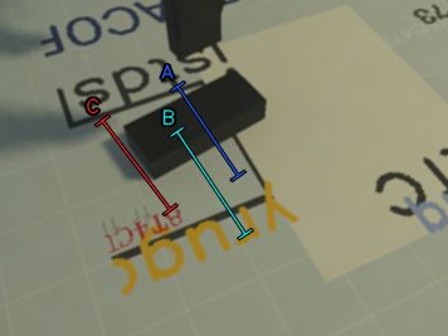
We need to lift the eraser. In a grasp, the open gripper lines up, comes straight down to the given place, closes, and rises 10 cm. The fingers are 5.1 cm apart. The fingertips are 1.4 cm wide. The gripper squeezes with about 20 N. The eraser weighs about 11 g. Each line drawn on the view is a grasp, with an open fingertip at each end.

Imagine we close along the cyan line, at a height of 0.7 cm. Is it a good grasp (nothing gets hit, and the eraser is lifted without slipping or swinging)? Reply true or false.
false
